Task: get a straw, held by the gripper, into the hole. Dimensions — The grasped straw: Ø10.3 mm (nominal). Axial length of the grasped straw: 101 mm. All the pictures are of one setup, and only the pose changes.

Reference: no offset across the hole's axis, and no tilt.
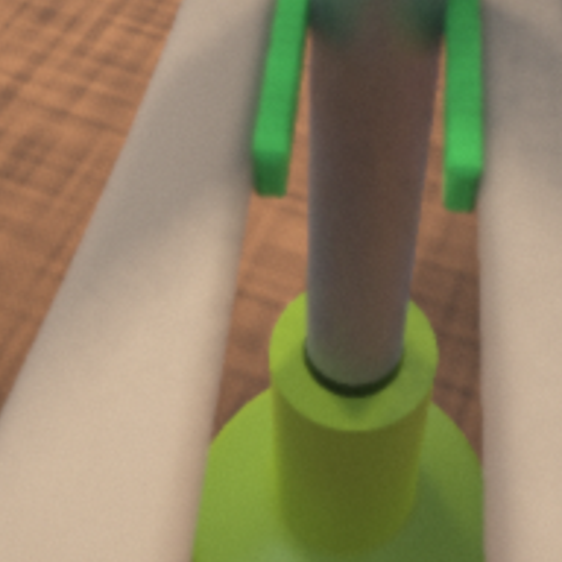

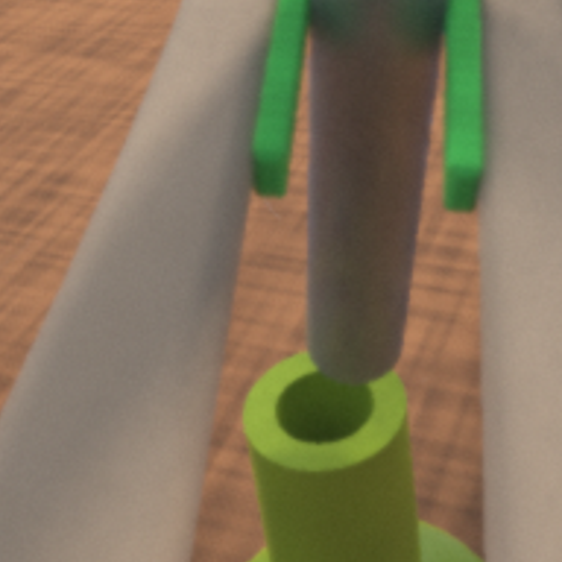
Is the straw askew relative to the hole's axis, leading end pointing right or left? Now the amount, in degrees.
5 deg left

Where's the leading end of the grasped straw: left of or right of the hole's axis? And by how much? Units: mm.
4 mm right

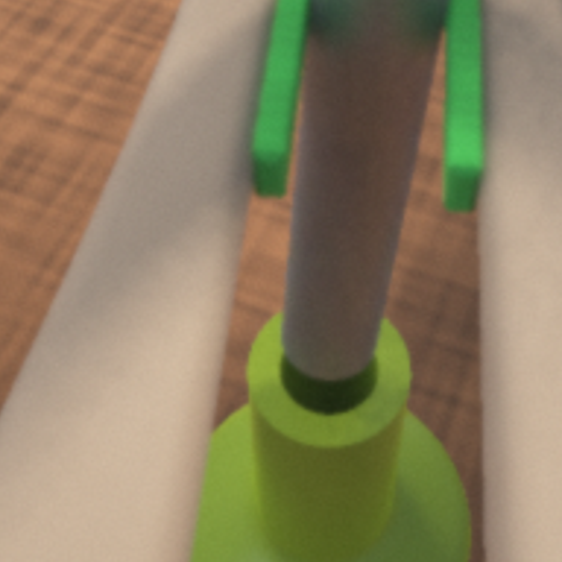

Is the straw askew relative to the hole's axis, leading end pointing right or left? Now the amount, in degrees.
3 deg left

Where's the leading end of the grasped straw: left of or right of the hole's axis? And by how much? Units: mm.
0 mm

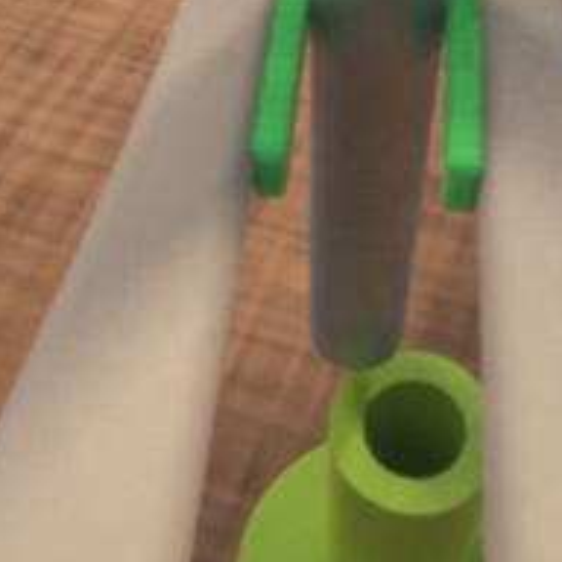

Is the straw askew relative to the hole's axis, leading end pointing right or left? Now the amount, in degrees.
0 deg

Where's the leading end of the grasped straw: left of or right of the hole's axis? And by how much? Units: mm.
7 mm left
